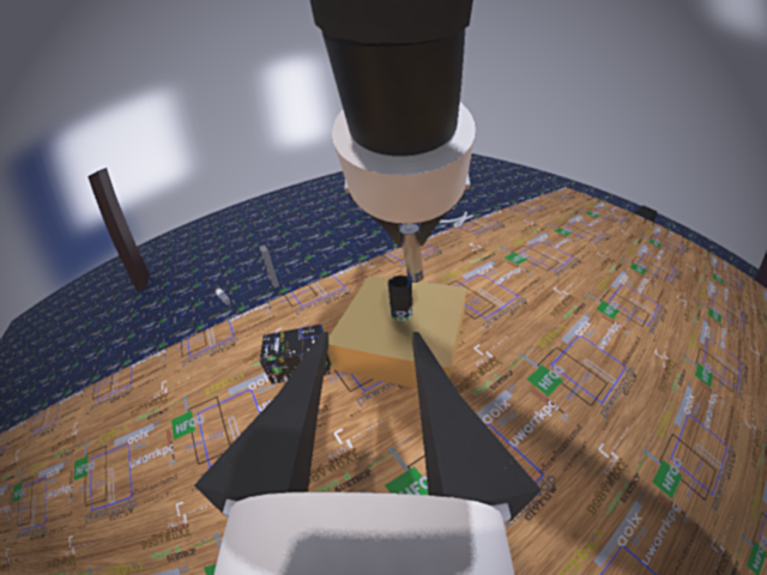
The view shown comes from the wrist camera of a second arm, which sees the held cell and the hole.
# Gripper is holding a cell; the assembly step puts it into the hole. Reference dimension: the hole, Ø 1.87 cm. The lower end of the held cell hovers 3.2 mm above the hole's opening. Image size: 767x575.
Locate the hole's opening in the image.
[399, 281]
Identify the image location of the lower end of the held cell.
[415, 277]
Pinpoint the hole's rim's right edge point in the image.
[408, 281]
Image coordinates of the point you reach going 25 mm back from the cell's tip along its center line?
[413, 259]
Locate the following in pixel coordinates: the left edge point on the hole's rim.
[391, 281]
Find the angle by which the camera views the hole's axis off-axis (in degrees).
55.7
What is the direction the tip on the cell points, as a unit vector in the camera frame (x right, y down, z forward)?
[0.18, 0.67, 0.72]
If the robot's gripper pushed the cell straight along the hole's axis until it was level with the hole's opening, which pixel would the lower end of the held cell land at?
[415, 279]
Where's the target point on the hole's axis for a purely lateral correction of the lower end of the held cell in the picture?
[399, 279]
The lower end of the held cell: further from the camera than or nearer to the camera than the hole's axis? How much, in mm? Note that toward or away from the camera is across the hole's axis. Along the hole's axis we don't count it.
Unclear from this view: somewhere between 1 mm nearer and 9 mm further. I'd look again from closer, or from another side.
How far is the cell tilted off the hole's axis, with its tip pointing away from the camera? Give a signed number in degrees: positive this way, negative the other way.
10.5
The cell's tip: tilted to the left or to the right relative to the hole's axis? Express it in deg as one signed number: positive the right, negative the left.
4.3
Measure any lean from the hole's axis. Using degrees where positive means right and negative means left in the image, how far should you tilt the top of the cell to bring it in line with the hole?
4.3°
